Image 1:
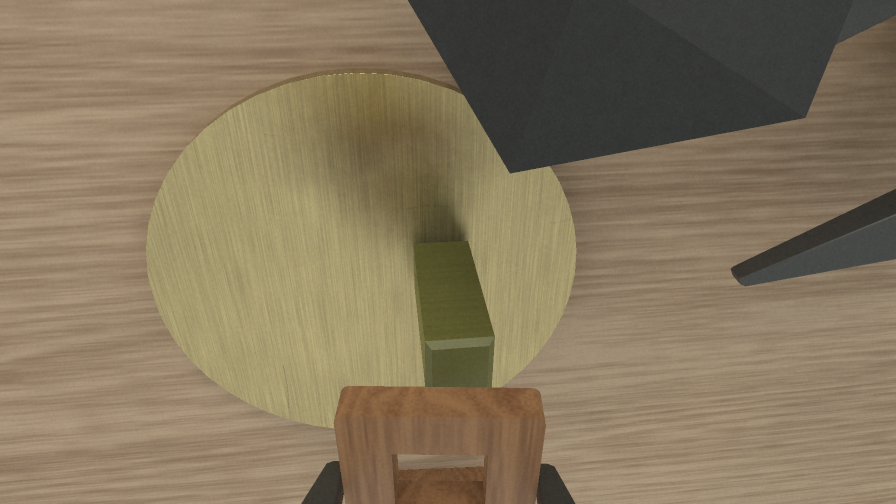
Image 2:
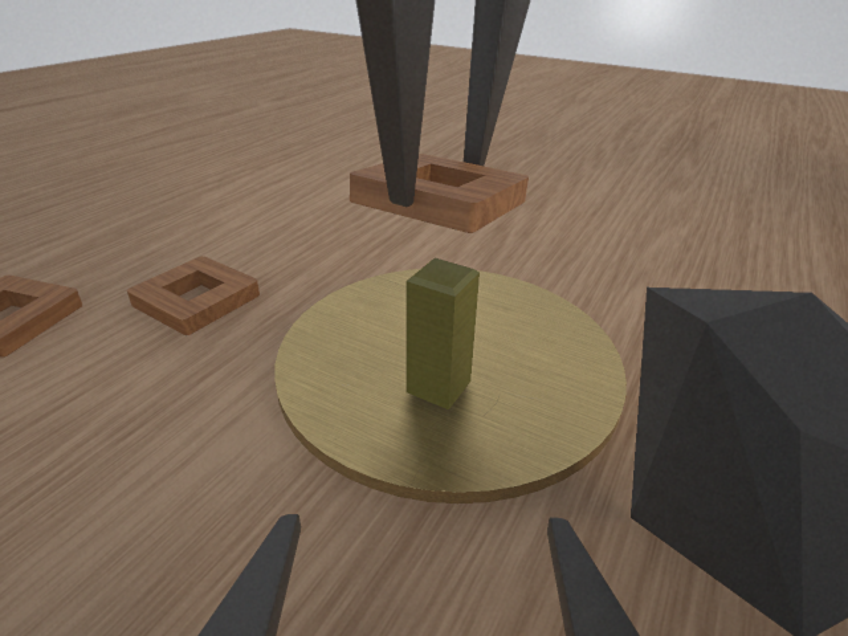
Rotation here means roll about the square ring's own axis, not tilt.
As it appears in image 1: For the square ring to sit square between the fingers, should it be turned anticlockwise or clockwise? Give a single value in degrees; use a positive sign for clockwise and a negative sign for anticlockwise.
0

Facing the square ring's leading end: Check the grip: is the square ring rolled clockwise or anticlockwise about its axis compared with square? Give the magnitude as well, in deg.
0°
